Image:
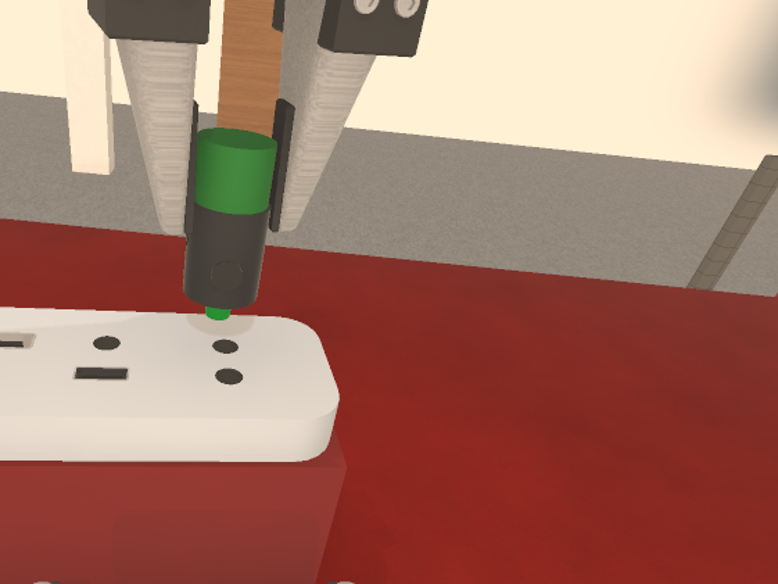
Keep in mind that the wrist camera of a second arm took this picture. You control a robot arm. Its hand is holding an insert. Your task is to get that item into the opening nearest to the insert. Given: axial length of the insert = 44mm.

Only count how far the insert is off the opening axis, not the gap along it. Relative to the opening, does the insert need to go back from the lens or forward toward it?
Forward toward the lens, 1.7 mm.
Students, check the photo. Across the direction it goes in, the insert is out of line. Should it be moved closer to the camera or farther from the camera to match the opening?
Closer
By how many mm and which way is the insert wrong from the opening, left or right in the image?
2.8 mm left
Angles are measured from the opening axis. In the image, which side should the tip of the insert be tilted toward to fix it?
Right
